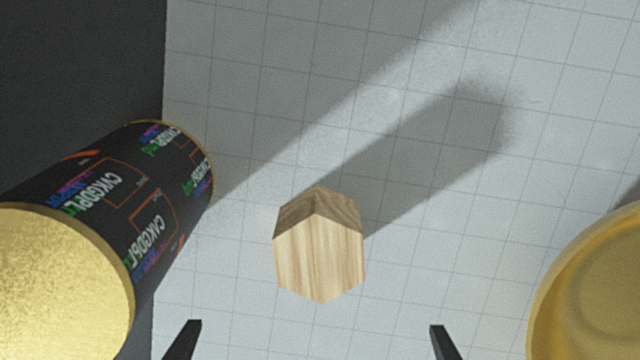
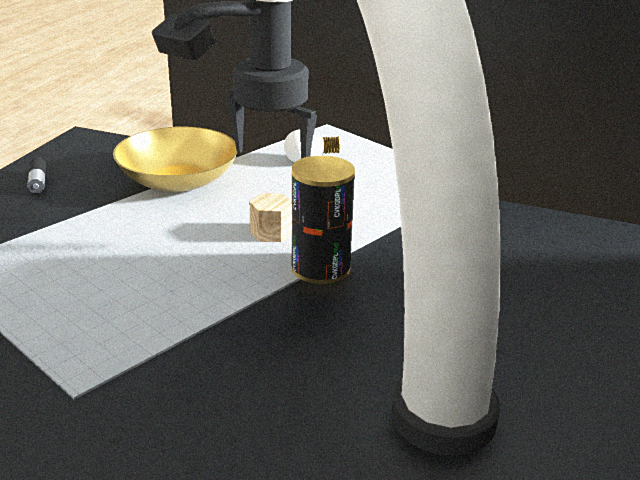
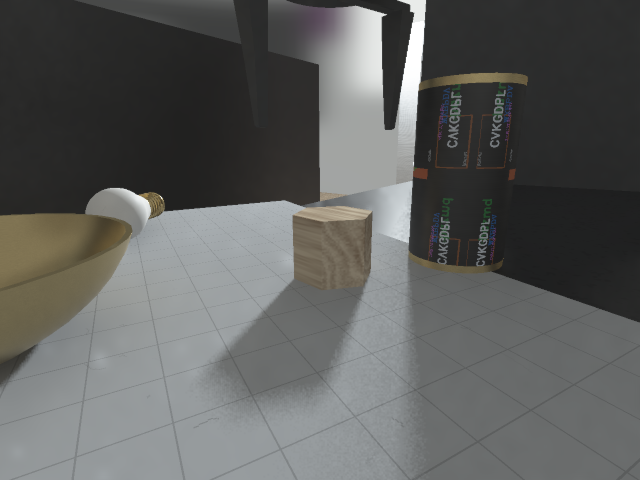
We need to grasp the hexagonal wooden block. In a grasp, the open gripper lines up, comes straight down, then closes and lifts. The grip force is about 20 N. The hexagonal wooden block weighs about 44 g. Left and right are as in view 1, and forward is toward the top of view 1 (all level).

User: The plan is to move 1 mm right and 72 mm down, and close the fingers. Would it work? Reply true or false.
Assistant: true
